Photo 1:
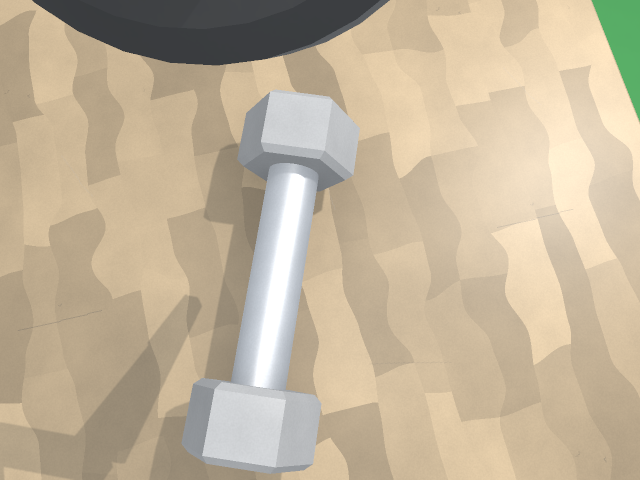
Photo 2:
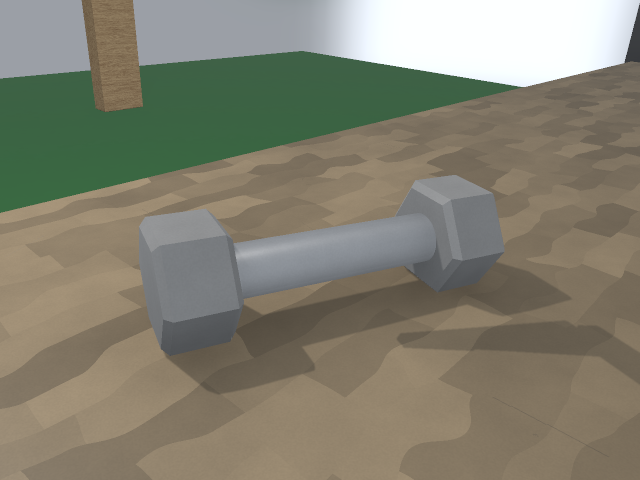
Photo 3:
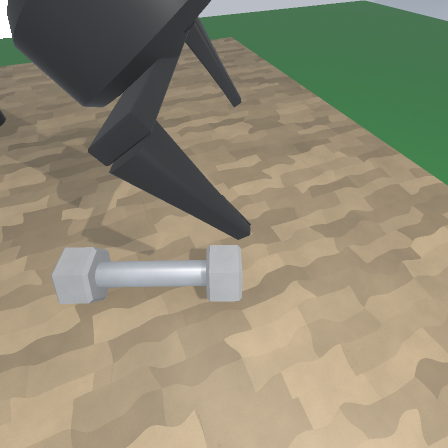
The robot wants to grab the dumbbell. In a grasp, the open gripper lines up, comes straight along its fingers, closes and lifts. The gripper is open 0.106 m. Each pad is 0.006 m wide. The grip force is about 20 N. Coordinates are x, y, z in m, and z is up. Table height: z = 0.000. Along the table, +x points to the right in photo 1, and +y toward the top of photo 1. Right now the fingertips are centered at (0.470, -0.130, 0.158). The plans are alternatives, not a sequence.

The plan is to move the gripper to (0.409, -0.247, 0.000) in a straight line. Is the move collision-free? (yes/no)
no

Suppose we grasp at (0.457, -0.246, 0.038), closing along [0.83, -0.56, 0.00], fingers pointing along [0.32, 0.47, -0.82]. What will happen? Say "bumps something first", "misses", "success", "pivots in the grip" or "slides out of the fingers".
slides out of the fingers

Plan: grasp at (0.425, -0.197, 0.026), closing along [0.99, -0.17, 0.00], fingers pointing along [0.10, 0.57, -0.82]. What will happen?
It's held firmly, and lifts cleanly.

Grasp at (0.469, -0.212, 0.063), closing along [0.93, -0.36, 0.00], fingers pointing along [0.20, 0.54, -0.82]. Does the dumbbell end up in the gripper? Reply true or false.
false

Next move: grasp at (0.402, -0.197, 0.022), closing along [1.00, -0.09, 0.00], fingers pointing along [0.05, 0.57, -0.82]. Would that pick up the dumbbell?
No.

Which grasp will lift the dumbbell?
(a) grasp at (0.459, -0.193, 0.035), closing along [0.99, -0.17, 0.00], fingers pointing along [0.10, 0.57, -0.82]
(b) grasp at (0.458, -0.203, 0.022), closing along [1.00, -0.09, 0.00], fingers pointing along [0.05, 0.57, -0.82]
(b)
